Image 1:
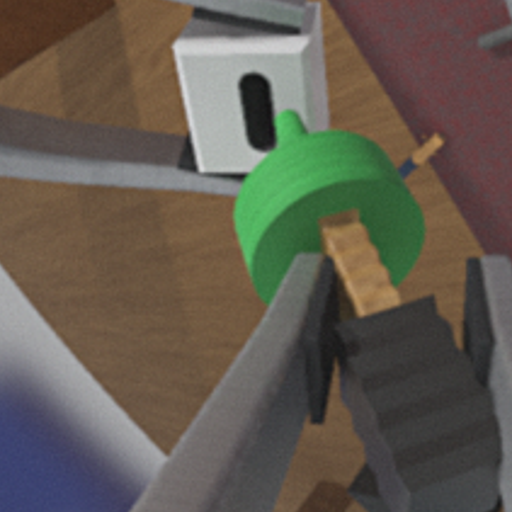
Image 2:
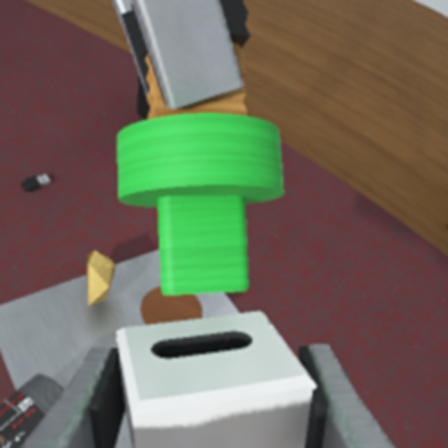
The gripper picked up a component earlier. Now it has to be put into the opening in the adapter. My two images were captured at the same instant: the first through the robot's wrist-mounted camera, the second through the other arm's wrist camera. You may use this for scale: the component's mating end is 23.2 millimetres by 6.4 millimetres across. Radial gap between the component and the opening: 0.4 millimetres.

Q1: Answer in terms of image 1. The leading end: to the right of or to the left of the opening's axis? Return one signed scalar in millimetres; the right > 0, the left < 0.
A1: 10.3
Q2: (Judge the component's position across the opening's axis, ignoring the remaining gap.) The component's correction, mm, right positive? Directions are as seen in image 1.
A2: -10.3 mm
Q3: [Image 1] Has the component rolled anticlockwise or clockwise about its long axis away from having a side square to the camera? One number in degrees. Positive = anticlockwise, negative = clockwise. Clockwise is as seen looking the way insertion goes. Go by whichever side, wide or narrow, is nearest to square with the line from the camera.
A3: -13
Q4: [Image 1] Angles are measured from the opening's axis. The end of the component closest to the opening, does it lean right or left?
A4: It leans left.
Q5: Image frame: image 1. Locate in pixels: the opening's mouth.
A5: (258, 113)
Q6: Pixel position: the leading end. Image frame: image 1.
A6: (290, 144)
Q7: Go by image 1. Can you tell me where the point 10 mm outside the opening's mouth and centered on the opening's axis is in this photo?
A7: (251, 134)
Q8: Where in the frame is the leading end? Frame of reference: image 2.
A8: (205, 292)
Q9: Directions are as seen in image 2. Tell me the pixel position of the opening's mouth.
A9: (202, 344)
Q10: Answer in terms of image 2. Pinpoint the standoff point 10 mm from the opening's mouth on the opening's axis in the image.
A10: (202, 309)
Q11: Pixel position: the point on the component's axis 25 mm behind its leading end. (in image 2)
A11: (201, 196)
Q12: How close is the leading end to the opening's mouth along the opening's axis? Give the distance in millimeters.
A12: 9.4 mm
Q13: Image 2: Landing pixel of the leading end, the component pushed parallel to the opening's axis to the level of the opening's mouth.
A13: (205, 324)
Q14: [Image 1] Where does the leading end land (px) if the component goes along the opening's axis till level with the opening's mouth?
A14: (295, 123)
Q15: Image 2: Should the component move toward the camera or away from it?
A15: toward
